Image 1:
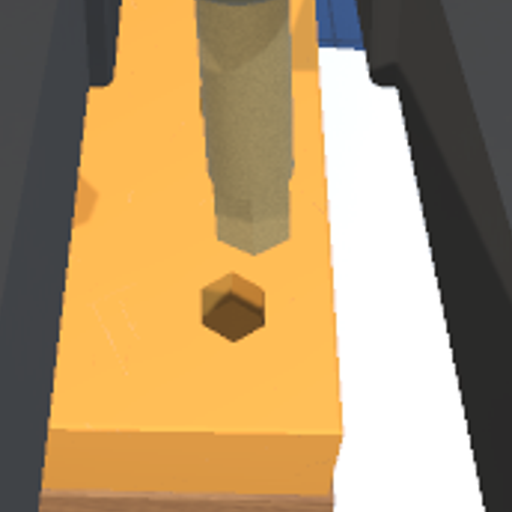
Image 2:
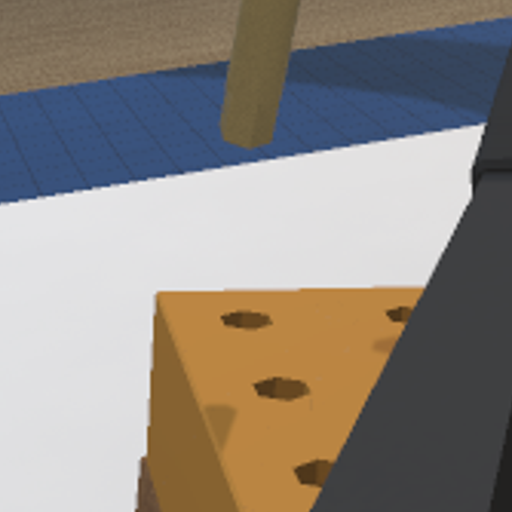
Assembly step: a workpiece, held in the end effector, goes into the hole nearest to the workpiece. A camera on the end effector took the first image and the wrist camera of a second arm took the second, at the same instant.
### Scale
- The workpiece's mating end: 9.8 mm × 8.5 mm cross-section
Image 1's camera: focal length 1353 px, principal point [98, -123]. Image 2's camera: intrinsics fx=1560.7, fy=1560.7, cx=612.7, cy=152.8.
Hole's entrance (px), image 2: [246, 320]
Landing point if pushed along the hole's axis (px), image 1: [249, 323]
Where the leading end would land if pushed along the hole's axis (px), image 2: [232, 316]
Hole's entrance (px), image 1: [233, 306]
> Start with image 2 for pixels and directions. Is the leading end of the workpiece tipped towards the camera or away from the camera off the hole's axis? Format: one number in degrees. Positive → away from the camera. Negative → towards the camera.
+18
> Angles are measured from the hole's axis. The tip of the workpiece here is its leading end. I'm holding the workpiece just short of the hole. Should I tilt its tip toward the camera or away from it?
Toward the camera.
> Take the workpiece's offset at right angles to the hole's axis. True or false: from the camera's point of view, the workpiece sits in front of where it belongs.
False
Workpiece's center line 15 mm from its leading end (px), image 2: [258, 64]
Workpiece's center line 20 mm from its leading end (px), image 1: [247, 101]
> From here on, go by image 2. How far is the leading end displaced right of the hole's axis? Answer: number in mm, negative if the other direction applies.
-2.6
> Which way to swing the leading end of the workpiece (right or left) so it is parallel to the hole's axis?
Right
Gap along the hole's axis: 33.9 mm
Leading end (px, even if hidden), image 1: [253, 226]
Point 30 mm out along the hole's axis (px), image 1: [234, 220]
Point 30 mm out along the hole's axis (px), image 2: [258, 161]
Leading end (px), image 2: [244, 136]
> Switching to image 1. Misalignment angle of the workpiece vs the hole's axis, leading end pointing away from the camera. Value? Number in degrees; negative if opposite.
-18
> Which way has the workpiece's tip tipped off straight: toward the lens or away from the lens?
Toward the lens, by 18°.
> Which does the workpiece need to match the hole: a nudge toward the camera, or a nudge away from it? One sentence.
It needs a nudge away from the camera.
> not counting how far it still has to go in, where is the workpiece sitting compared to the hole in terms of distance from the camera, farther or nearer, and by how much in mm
nearer, 2.2 mm
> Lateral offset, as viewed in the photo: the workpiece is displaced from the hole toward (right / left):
Right
